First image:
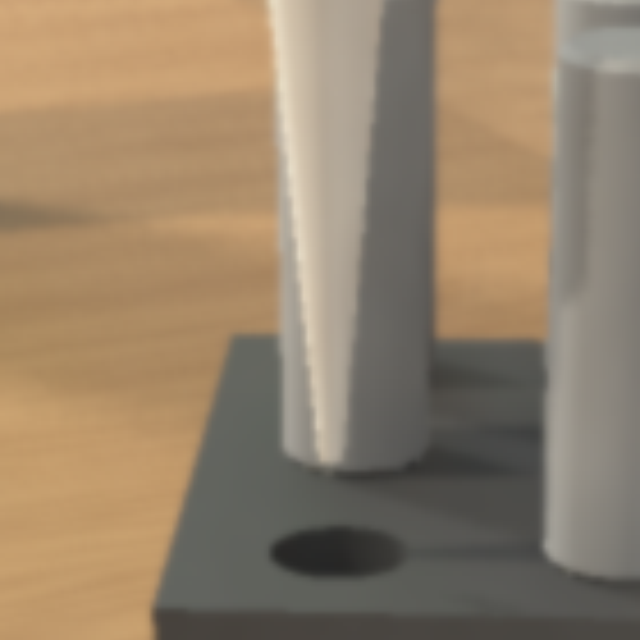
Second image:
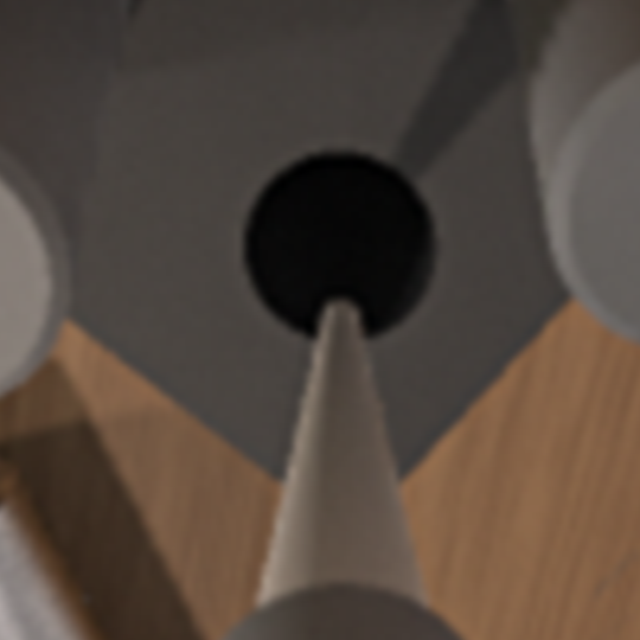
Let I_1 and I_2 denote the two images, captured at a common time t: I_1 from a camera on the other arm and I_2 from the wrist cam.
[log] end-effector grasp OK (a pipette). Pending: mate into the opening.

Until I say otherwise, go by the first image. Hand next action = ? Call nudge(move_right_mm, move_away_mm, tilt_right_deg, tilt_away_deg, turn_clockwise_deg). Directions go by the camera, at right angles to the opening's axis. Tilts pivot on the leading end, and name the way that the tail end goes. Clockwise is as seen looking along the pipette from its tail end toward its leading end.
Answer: nudge(0.7, 0.5, 0, 0, 0)
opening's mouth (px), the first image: (339, 552)
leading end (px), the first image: (331, 458)
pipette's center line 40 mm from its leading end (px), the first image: (326, 47)
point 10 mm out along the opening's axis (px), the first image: (338, 458)
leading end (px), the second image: (341, 317)
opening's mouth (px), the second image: (340, 249)
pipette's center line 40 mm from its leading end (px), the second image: (343, 599)
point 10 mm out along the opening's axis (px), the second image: (340, 304)
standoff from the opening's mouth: 10.1 mm
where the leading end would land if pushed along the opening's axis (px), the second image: (340, 261)
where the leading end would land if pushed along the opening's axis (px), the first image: (332, 554)
